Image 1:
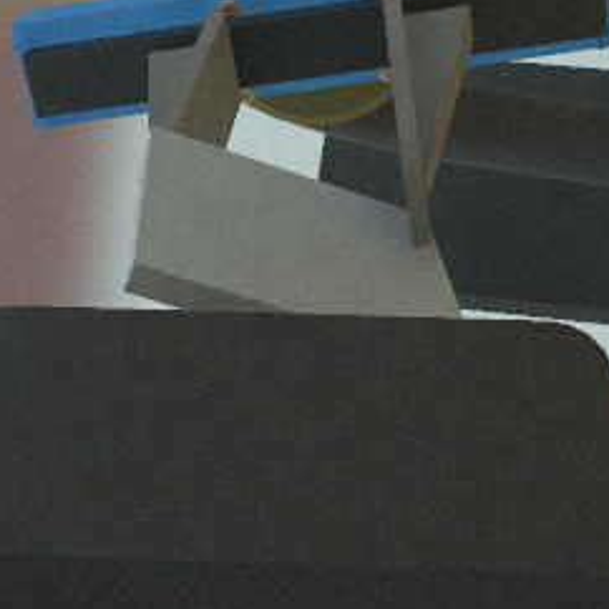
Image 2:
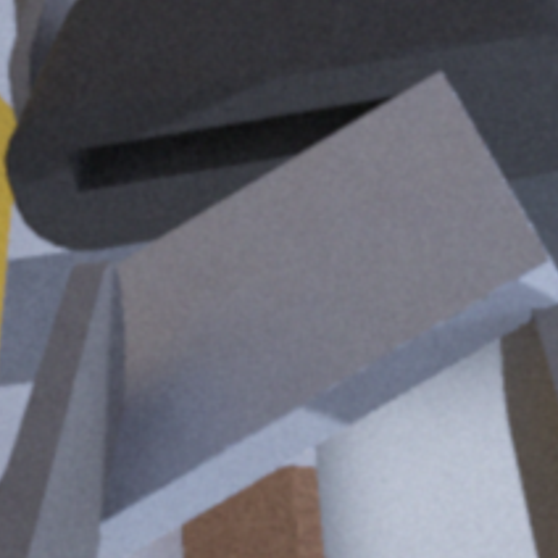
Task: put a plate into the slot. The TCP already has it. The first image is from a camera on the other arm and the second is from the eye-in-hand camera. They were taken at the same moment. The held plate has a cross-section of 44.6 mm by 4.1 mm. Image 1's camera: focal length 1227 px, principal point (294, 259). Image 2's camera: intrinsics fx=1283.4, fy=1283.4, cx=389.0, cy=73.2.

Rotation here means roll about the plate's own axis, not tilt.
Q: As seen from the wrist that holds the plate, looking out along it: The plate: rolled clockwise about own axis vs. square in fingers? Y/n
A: no

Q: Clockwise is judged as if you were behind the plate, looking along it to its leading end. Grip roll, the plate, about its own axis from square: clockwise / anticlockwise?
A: anticlockwise

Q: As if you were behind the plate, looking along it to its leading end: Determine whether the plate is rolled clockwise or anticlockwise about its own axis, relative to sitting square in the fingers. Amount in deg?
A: anticlockwise, 30°

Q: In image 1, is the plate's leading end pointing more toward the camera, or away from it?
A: toward
